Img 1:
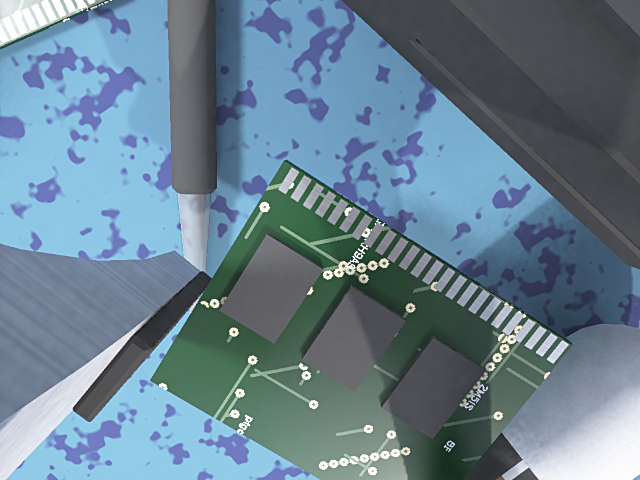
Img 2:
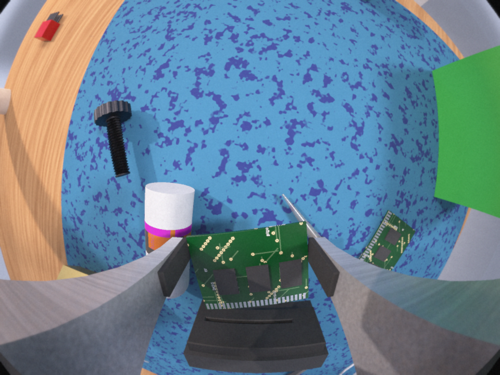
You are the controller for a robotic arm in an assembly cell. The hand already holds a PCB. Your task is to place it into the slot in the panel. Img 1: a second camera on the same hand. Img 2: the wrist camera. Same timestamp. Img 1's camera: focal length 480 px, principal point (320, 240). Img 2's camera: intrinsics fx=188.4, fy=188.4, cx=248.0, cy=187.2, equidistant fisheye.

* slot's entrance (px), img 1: (534, 154)
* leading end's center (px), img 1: (432, 253)
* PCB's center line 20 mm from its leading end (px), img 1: (354, 361)
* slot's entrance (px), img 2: (249, 321)
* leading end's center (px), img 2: (257, 305)
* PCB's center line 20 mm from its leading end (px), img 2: (251, 272)
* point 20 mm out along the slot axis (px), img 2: (249, 297)
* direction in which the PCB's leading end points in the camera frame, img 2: [0.14, 0.99, 0.10]
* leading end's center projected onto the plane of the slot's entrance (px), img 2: (256, 331)
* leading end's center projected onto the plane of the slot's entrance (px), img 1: (538, 135)

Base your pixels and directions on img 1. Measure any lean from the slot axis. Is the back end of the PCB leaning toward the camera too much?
No

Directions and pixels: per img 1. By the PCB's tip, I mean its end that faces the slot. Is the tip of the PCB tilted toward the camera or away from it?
toward

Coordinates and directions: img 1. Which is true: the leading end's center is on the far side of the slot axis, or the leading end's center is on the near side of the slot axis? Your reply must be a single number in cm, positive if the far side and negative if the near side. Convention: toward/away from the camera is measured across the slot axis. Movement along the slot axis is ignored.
-0.80

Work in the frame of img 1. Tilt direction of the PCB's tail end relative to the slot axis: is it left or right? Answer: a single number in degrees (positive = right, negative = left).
6

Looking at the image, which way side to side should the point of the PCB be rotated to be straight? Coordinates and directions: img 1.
Right

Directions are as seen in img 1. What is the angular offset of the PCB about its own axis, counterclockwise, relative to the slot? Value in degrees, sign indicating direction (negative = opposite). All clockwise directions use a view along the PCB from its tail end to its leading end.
2

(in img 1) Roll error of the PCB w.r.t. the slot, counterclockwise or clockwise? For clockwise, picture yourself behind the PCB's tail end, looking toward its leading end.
counterclockwise
